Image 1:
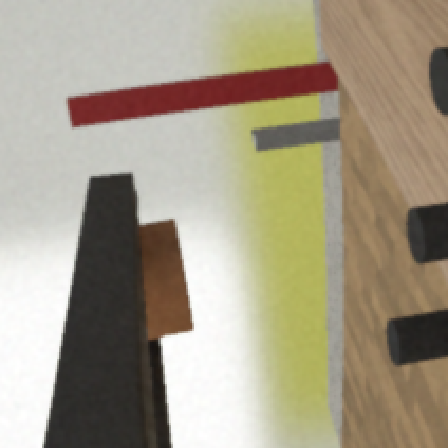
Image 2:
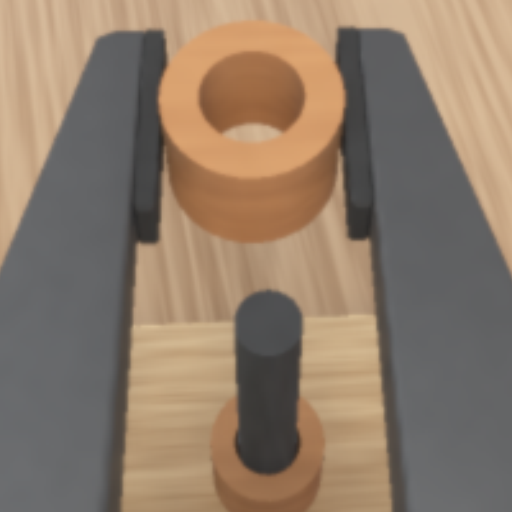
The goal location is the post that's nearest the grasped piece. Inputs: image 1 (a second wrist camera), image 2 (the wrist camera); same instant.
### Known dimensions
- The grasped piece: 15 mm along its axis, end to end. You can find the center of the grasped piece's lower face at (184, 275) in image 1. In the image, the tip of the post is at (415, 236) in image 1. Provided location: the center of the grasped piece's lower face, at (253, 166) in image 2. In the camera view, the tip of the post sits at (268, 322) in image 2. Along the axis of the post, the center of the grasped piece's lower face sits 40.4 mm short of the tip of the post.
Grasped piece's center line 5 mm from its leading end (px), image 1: (155, 280)
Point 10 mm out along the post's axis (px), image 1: (360, 244)
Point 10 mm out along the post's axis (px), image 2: (268, 289)
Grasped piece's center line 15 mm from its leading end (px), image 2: (251, 96)
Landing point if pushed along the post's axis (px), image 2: (254, 318)
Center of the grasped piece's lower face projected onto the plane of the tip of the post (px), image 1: (412, 240)

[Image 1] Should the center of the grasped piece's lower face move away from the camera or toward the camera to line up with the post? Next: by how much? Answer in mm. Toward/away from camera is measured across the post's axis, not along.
Toward, 1.9 mm

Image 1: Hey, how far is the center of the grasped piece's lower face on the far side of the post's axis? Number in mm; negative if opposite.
1.9

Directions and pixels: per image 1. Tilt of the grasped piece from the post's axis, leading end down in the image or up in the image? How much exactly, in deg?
Up, 2°

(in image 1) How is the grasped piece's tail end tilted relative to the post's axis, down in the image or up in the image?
Down

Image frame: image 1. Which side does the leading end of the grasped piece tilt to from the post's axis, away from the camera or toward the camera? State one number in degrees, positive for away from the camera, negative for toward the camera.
2
